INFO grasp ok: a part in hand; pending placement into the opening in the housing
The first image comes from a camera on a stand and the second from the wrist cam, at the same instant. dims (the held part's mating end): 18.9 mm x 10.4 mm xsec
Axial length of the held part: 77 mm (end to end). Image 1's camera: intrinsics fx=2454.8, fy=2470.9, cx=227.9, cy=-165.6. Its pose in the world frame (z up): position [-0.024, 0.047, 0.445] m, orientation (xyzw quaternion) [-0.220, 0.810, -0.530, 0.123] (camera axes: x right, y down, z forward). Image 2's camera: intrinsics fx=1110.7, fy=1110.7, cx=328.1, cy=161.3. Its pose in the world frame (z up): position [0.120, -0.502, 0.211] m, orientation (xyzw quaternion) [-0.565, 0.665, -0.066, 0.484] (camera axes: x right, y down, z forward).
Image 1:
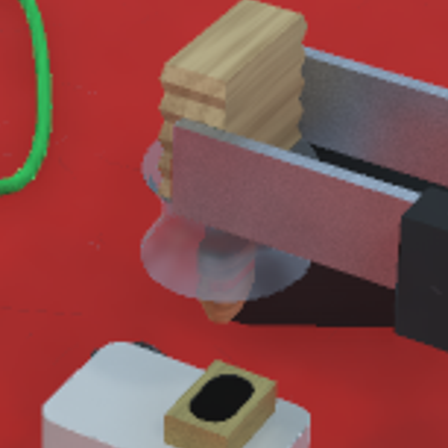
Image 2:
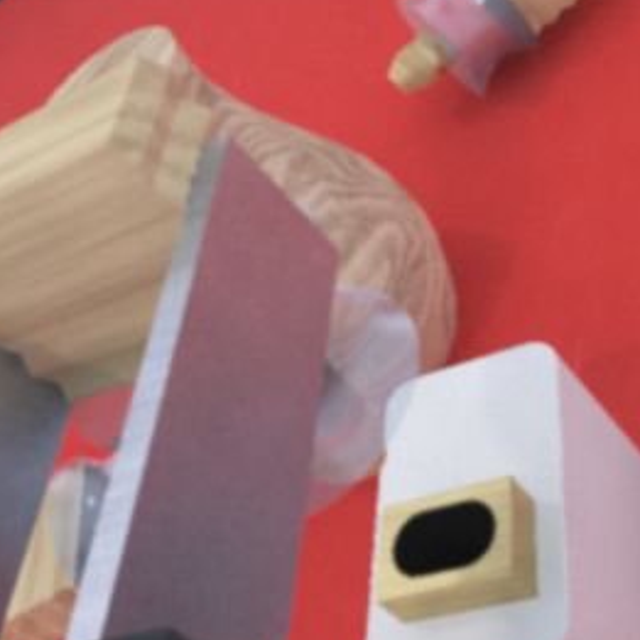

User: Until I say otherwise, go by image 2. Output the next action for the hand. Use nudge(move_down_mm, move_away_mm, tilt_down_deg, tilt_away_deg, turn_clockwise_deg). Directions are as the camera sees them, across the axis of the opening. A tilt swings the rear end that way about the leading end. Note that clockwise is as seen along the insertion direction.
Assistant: nudge(0.0, 0.0, 0, 0, 0)
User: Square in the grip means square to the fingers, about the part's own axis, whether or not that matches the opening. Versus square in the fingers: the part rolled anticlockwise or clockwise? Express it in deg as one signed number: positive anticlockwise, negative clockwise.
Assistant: 0
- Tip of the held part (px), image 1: [225, 310]
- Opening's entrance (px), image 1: [221, 397]
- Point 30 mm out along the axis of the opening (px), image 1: [225, 299]
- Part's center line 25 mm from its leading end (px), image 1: [228, 225]
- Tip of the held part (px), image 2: [357, 463]
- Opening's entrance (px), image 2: [442, 538]
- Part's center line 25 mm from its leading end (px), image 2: [264, 380]
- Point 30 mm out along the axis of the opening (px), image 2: [345, 452]
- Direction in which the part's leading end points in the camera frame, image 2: [0.57, 0.63, 0.52]
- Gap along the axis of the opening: 26.5 mm
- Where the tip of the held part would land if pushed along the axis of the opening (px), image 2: [442, 538]
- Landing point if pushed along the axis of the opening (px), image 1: [221, 397]
